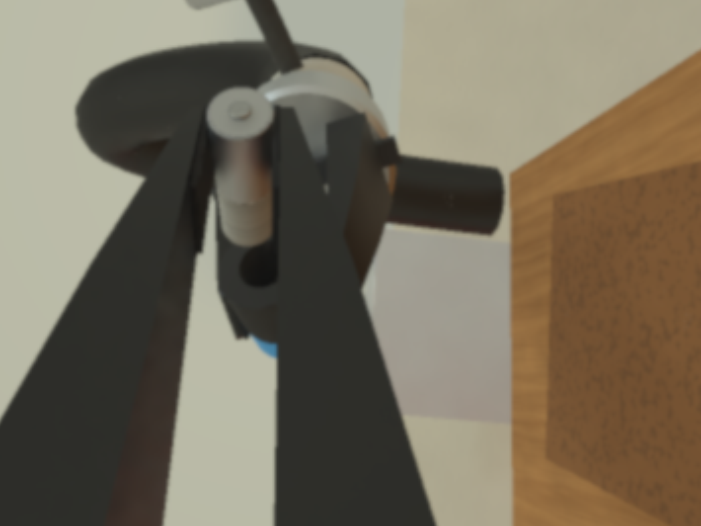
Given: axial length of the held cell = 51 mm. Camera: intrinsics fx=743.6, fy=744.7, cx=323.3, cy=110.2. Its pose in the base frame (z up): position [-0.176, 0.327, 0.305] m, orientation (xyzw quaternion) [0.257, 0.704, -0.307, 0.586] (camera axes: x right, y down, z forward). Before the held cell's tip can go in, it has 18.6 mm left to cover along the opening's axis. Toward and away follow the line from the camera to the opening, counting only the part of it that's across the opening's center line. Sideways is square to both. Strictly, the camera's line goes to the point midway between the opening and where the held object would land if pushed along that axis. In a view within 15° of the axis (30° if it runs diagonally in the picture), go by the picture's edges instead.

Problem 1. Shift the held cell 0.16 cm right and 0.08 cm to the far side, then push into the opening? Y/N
No. That move goes the wrong way. Swing the held cell's back end 12° left and 18° to the far side, pivoting on its leading end. Move the held cell 0.16 cm left and 0.08 cm to the far side. Then guide it straight in.

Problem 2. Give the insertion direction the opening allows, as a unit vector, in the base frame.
[0.89, 0.00, -0.45]

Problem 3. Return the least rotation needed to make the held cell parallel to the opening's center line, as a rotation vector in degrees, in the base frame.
[5, 19, 10]

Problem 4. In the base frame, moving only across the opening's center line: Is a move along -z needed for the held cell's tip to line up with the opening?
no

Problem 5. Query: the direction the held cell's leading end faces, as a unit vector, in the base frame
[0.97, -0.18, -0.13]
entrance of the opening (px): (265, 263)
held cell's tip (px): (248, 222)
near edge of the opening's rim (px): (276, 282)
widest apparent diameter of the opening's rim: 57 px
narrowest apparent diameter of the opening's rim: 43 px
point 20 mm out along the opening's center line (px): (240, 220)
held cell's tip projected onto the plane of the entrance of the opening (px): (271, 262)
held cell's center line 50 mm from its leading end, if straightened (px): (172, 88)
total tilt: 21°
